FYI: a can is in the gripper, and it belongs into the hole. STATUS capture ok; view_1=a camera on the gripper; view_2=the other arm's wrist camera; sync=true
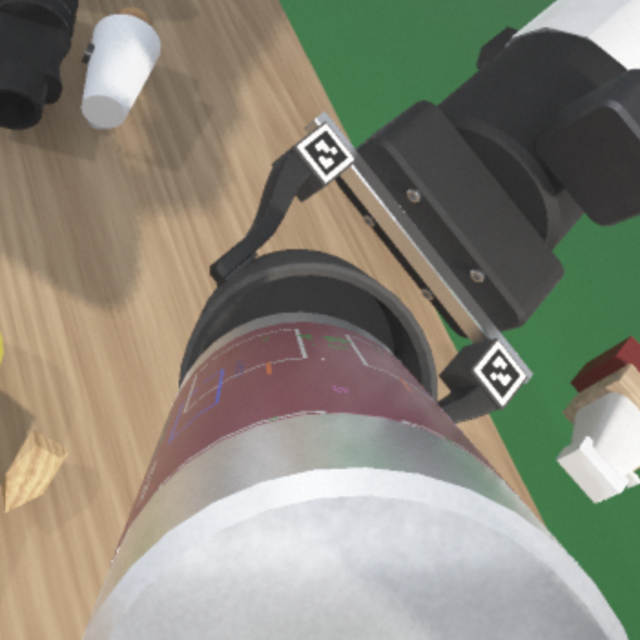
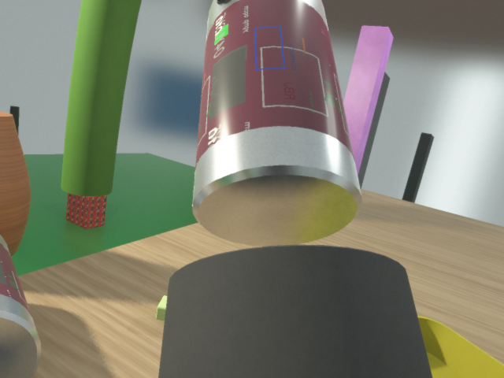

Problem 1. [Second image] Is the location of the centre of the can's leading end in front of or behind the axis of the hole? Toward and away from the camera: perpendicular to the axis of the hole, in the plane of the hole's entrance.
Behind
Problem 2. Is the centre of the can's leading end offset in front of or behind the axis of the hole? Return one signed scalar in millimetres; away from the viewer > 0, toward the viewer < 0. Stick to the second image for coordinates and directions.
6.2
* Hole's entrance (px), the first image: [308, 391]
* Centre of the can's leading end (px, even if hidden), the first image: [297, 438]
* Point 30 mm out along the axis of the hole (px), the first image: [317, 423]
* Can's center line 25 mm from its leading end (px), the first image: [303, 475]
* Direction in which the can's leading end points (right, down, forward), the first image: [0.00, -0.01, 1.00]
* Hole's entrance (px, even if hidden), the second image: [285, 286]
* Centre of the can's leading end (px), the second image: [276, 217]
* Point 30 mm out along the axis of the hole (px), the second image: [279, 200]
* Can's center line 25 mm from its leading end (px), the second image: [273, 160]
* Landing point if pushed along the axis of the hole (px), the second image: [280, 292]
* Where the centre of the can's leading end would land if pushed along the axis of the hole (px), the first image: [292, 408]
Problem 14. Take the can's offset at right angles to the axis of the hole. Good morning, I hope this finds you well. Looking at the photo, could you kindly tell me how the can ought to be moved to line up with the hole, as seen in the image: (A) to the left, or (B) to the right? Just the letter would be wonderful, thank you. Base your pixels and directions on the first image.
B
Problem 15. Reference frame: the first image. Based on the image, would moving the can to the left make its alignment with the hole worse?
Yes
